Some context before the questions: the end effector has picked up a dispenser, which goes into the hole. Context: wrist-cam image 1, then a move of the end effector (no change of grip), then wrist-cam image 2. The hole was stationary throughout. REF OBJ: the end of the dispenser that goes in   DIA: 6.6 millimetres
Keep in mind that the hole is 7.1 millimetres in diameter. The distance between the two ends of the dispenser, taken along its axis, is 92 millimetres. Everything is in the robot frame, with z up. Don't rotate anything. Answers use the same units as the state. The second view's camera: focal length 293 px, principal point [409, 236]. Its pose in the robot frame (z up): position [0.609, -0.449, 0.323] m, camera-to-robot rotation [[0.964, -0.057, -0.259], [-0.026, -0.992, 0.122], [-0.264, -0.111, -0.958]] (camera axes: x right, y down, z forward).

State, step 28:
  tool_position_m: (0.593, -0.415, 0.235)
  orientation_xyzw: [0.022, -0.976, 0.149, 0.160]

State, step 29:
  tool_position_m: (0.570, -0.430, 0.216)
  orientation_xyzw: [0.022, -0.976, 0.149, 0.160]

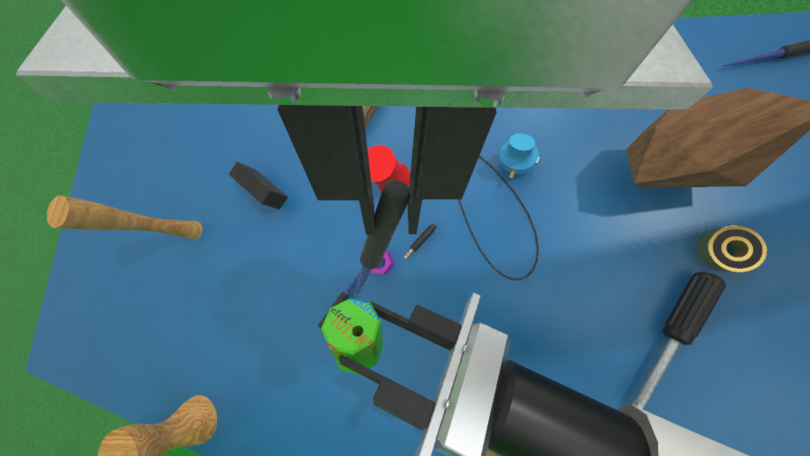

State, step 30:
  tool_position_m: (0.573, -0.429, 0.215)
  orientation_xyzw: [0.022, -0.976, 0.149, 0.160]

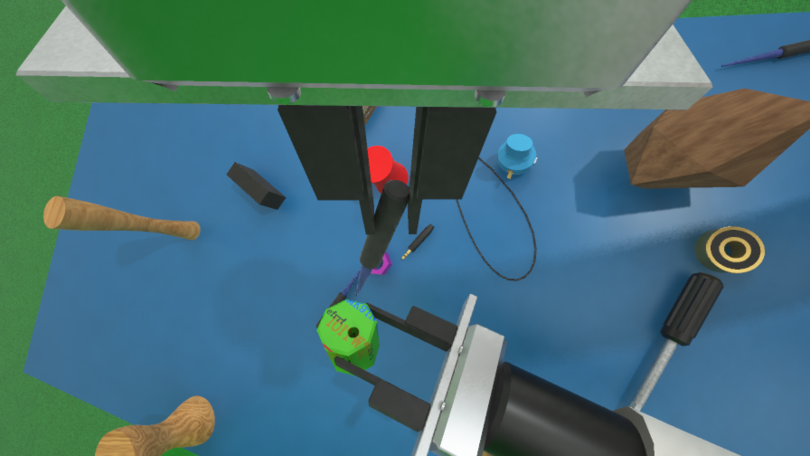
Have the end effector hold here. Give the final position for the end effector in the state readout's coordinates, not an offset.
(0.573, -0.429, 0.215)
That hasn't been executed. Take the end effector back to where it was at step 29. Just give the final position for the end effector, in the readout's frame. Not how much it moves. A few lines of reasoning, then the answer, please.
Now at (0.573, -0.429, 0.215)
Move by (-0.003, -0.001, 0.001)
x: 0.573 - 0.003 = 0.570
y: -0.429 - 0.001 = -0.430
z: 0.215 + 0.001 = 0.216
=> (0.570, -0.430, 0.216)
